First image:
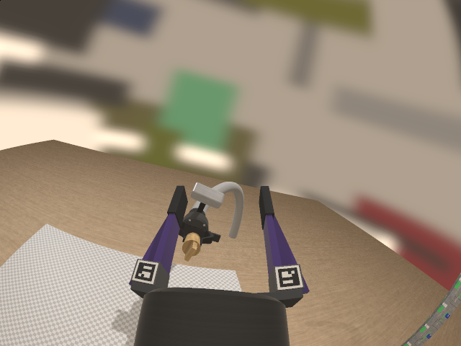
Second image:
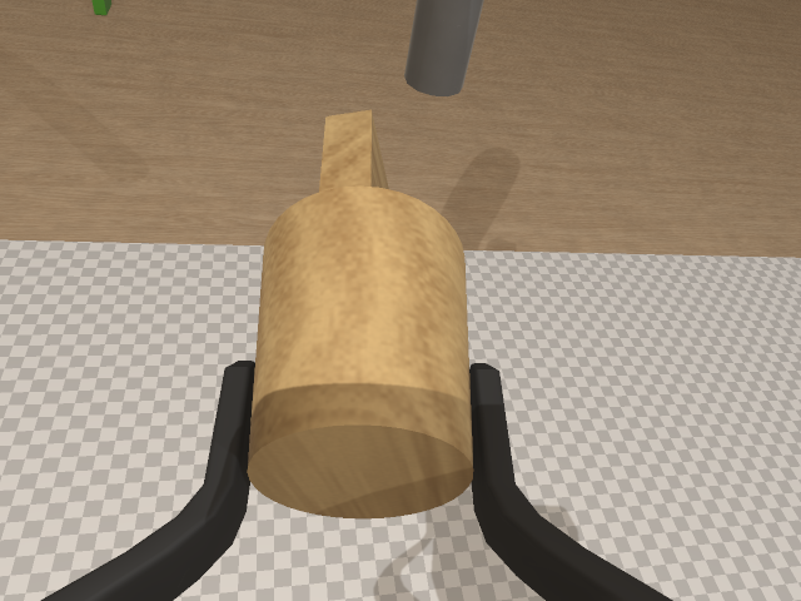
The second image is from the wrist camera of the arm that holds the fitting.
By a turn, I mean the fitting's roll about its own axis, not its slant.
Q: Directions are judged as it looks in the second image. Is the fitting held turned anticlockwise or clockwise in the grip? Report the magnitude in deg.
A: 12 deg anticlockwise
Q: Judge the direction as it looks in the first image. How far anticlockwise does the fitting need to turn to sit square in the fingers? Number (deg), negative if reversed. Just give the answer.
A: +12
